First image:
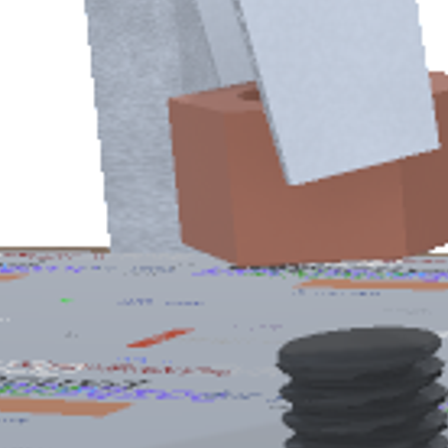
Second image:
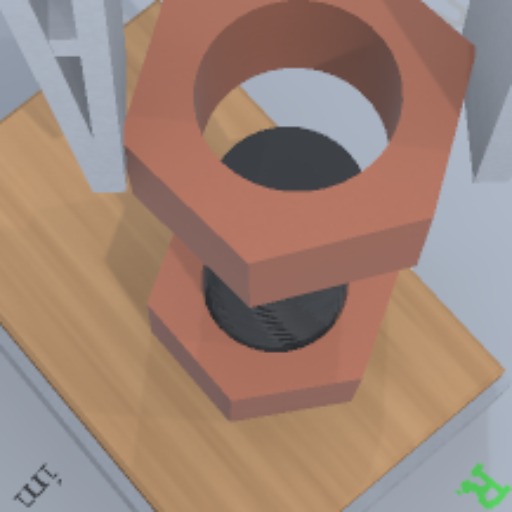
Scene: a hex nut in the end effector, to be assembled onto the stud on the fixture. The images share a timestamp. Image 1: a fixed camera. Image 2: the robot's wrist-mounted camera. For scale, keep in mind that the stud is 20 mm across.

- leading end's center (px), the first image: [340, 236]
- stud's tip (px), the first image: [359, 341]
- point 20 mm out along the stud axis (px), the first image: [344, 170]
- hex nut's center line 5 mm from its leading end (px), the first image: [337, 193]
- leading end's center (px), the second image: [294, 154]
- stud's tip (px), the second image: [288, 199]
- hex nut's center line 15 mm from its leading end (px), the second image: [297, 101]
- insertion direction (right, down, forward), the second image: [0.07, 0.27, 0.96]
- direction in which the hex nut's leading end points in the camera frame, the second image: [0.10, 0.28, 0.96]
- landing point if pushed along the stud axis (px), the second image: [288, 190]
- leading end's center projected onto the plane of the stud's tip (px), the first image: [349, 342]
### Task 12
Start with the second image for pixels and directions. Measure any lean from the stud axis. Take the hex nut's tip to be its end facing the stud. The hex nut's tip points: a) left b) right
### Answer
b
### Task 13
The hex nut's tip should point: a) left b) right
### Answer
a
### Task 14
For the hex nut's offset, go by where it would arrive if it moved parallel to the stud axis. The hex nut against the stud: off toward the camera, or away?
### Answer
away
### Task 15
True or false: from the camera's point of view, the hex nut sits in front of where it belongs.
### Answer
False
